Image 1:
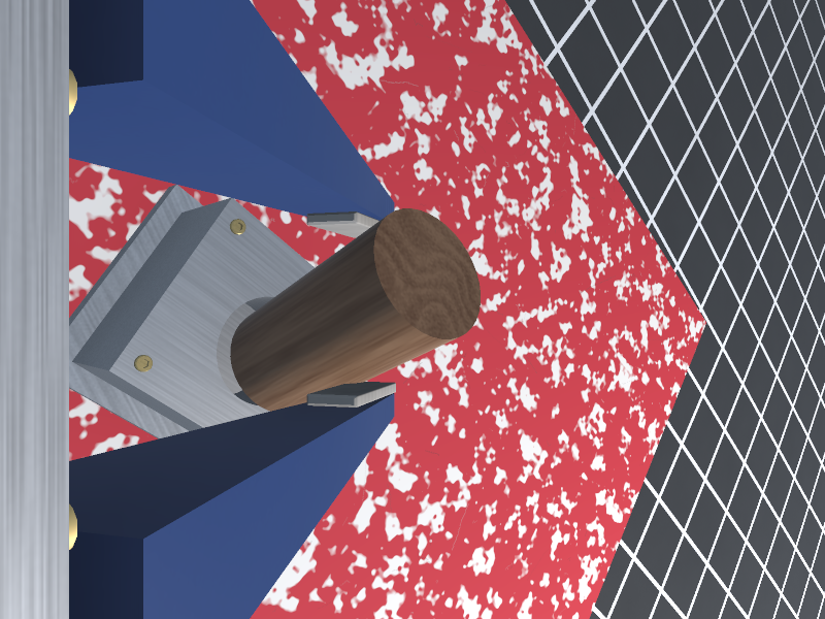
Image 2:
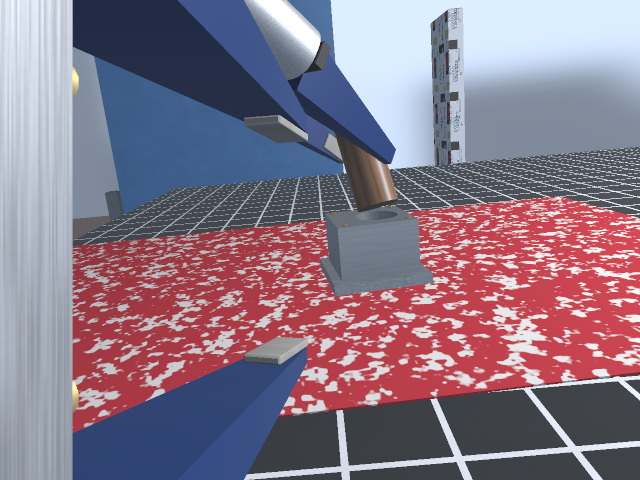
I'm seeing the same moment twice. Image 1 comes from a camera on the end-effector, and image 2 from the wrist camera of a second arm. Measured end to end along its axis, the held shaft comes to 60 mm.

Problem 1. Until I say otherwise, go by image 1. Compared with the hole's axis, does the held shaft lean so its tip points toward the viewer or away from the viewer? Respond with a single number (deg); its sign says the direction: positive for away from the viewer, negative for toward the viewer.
-1
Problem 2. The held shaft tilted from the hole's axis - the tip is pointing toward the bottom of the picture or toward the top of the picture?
Down
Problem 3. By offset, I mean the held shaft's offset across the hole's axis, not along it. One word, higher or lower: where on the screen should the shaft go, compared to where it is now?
higher
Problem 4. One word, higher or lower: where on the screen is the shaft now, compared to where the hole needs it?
lower
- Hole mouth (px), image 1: (268, 351)
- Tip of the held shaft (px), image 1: (280, 360)
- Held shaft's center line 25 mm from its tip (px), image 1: (334, 329)
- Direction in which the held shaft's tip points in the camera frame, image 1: [-0.64, 0.35, 0.68]
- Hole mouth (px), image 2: (376, 215)
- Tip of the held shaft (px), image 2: (377, 205)
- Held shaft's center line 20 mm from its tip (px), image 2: (369, 178)
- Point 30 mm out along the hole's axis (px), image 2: (373, 172)
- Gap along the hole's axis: 7.0 mm
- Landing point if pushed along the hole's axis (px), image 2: (378, 215)
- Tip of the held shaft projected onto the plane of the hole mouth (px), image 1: (268, 359)
